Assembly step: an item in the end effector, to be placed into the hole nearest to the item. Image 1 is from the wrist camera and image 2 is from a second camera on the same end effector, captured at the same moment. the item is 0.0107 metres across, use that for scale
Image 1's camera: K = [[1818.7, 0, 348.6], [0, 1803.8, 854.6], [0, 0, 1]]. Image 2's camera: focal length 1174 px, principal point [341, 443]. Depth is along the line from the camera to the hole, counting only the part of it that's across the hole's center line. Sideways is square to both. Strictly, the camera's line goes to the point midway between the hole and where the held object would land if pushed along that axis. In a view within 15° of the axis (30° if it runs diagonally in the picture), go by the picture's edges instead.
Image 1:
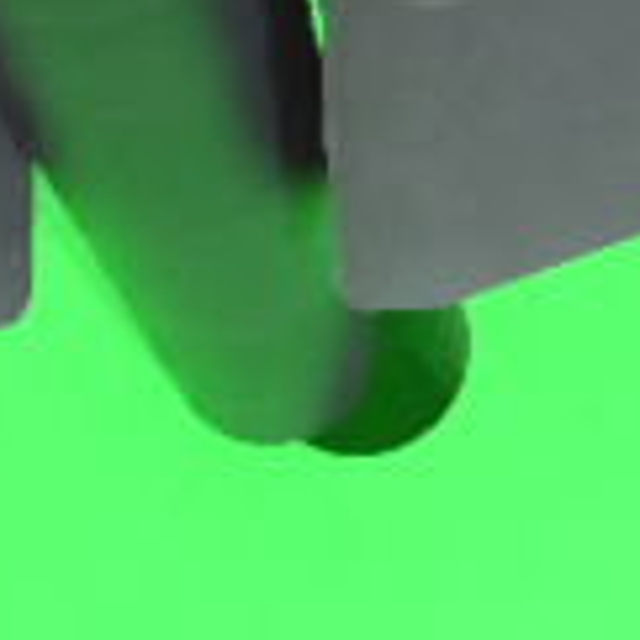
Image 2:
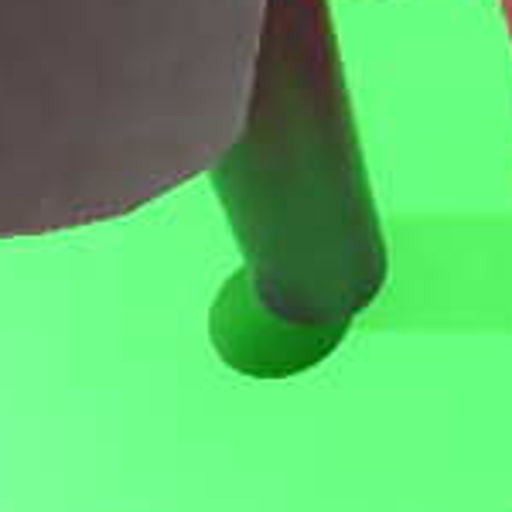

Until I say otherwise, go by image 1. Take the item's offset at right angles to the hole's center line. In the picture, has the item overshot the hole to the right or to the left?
It has overshot to the left.
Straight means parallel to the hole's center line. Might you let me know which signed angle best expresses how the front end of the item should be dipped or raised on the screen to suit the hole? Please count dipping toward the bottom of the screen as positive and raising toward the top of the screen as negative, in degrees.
-2°
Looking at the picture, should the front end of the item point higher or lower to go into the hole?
higher
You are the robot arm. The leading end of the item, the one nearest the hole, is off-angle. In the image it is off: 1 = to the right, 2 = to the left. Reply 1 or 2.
1
